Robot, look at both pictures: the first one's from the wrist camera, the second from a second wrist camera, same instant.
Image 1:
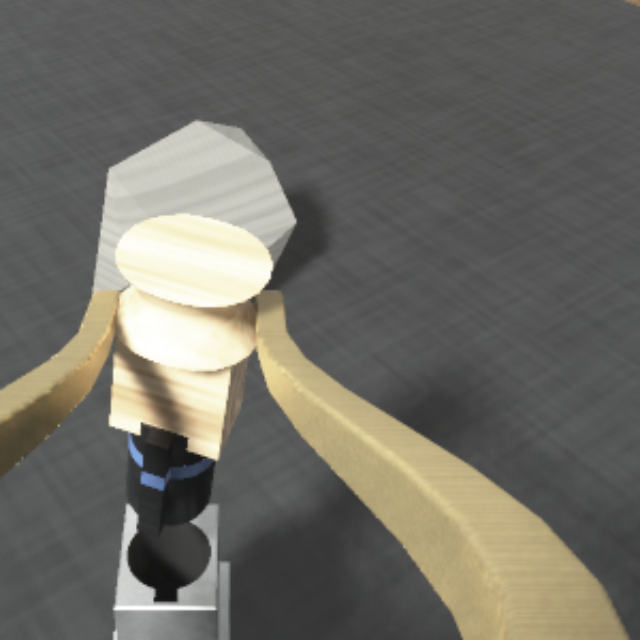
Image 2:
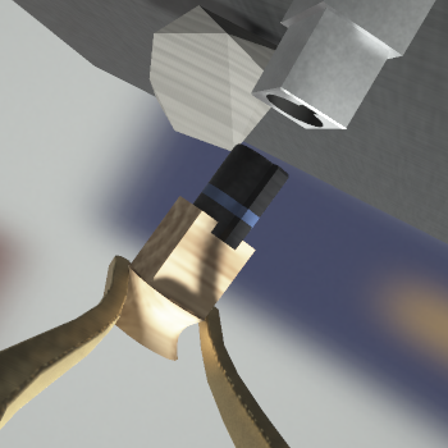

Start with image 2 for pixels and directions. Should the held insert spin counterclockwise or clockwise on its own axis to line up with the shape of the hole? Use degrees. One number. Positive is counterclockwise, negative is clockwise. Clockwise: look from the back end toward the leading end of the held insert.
17.3

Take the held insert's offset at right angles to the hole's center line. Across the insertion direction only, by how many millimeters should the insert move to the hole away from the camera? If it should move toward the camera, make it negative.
-2 mm

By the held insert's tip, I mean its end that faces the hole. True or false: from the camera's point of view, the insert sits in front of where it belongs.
False

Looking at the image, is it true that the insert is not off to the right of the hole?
Yes

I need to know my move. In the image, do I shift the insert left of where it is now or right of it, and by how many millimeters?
Right of it, 1 mm

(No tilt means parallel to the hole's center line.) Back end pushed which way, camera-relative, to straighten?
Away from the camera.

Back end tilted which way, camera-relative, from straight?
Toward the camera.

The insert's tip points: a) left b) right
b

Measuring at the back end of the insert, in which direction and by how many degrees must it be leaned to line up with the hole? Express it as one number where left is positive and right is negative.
-6.0°
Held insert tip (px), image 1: [167, 492]
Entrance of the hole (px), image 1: [169, 552]
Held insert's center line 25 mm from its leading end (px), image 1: [179, 389]
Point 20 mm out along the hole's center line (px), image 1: [165, 476]
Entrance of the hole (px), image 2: [294, 110]
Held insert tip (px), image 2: [262, 161]
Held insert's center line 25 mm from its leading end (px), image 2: [203, 242]
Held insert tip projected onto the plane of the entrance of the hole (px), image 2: [291, 110]
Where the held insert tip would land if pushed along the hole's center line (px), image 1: [170, 545]

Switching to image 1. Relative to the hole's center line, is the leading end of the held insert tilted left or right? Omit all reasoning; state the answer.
Left

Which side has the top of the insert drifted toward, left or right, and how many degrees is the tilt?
Right, 6.3°

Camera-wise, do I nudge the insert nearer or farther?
nearer

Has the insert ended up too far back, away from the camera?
Yes
